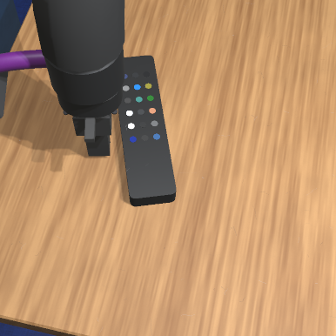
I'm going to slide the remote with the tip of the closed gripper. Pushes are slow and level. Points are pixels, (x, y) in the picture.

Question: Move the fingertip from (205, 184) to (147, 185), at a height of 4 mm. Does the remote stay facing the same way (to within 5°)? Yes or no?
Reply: No
